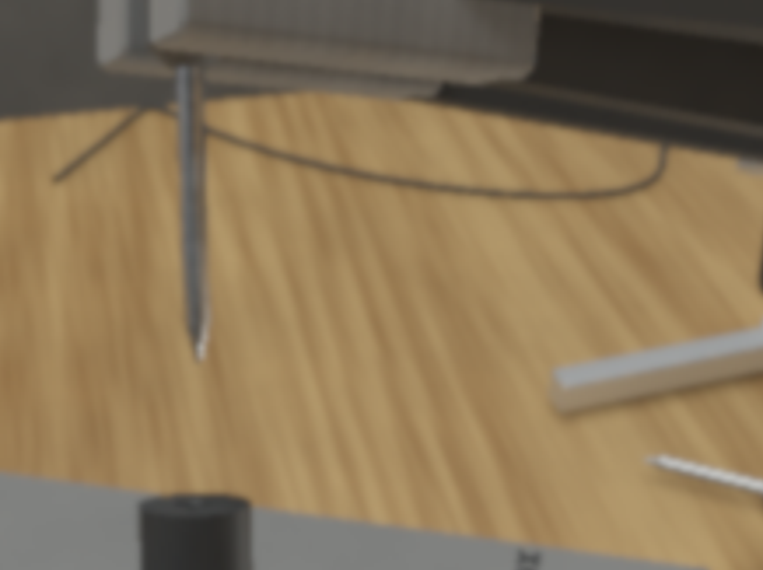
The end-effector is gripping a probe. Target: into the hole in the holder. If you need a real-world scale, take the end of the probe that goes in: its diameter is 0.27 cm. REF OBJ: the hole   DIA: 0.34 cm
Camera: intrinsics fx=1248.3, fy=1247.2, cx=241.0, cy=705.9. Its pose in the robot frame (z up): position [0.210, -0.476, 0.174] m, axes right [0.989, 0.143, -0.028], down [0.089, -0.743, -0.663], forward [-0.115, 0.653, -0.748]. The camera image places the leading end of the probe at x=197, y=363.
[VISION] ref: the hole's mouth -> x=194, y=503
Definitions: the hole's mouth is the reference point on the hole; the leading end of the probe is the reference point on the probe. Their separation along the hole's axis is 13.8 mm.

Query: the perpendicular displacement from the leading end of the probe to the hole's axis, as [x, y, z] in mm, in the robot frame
[-0.4, -1.4, 0.7]
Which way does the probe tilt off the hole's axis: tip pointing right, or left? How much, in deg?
0 degrees
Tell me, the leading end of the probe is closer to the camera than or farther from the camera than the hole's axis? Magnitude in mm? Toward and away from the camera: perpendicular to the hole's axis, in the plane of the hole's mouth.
1.5 mm farther
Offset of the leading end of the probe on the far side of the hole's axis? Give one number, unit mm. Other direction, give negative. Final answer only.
1.5
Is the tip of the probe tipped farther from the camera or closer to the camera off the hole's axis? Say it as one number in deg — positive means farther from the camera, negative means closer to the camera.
0
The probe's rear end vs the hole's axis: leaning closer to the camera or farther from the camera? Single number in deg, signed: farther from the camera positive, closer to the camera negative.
0
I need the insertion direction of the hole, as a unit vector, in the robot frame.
[0.06, -0.46, -0.89]
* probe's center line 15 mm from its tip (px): x=193, y=200
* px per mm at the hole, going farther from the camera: 2.0
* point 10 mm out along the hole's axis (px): x=191, y=403
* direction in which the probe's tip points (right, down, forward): [0.01, 0.93, 0.36]
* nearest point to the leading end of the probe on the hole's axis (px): x=190, y=364
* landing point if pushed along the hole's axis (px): x=201, y=500
